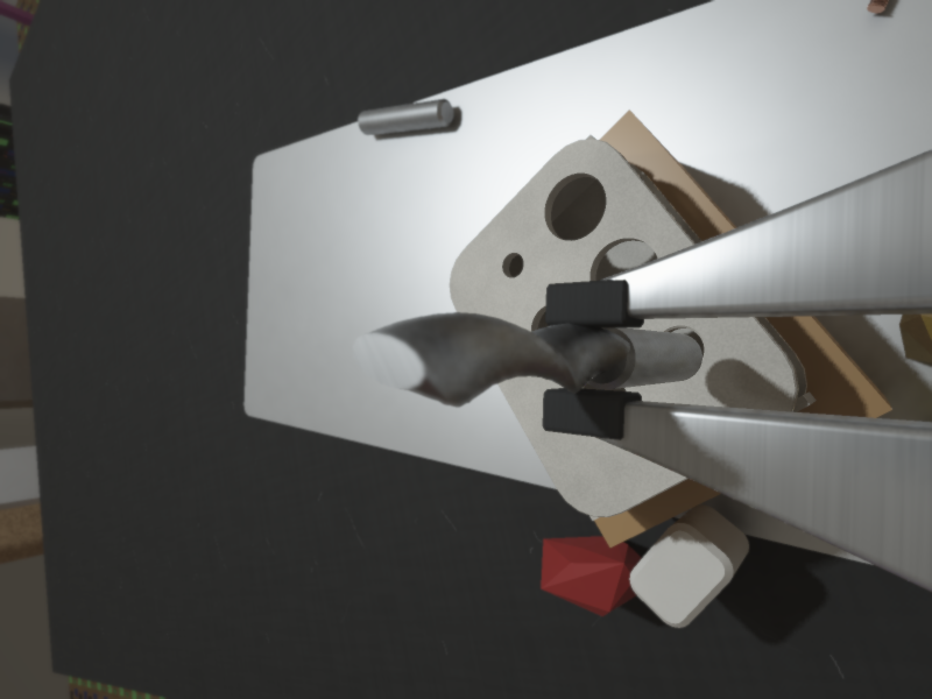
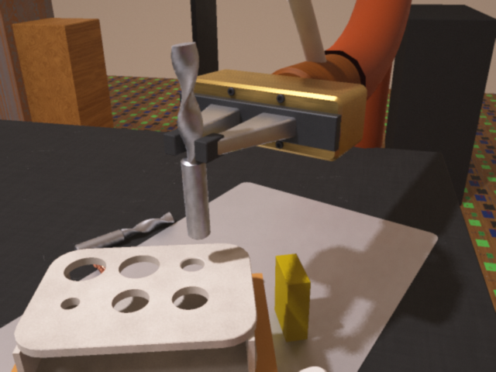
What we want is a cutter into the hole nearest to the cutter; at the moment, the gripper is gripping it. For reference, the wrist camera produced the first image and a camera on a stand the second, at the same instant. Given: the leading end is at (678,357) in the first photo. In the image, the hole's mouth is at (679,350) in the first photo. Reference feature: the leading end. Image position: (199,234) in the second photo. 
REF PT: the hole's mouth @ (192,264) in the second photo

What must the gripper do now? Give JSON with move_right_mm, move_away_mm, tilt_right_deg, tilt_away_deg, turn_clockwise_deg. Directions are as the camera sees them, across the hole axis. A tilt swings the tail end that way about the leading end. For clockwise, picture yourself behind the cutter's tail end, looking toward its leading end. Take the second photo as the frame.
{"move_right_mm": -4.6, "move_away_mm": -2.0, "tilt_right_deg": 1, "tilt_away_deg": 2, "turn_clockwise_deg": 0}
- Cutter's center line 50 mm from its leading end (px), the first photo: (592,358)
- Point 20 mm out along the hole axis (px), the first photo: (658,348)
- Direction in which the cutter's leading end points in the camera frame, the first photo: [0.65, 0.00, 0.76]
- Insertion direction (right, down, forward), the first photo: [0.62, 0.01, 0.78]
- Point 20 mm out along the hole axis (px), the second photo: (190,233)
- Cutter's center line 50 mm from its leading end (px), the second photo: (192,151)
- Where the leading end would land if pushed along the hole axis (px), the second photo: (200,261)
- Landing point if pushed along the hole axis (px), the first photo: (695,357)
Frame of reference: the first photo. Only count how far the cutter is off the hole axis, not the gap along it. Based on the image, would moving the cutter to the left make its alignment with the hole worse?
No
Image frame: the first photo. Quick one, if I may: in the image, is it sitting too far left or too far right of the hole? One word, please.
right
